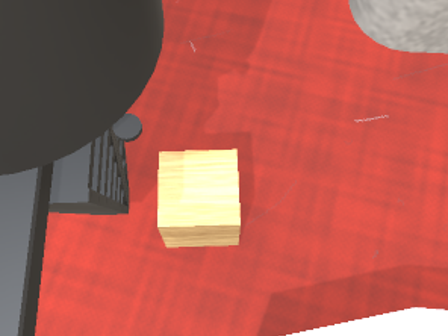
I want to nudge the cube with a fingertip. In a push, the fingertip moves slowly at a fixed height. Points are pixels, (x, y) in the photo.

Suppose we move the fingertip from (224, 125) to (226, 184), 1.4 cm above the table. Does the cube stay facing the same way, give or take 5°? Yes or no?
No
